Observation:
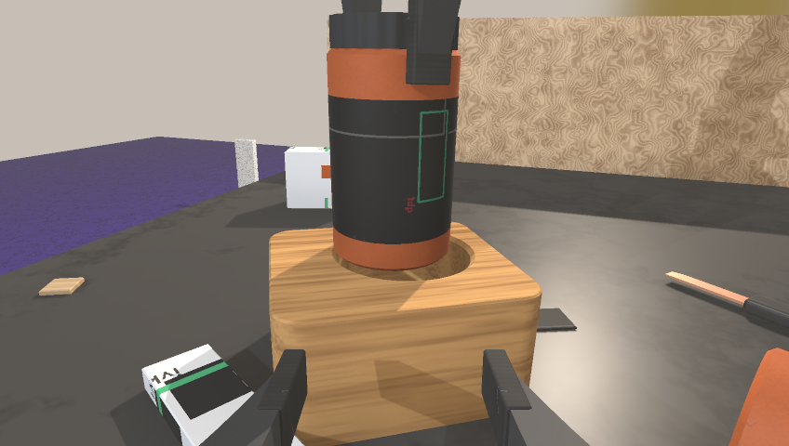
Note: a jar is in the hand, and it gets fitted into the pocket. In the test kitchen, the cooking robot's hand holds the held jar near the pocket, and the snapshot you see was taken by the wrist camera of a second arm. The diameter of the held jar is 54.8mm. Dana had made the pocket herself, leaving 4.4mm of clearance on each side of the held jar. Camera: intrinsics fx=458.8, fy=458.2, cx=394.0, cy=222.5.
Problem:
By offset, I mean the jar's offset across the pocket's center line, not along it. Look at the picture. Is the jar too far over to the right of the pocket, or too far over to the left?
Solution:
left

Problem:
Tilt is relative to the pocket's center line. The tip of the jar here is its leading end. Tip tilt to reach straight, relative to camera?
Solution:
2.2° toward the camera.
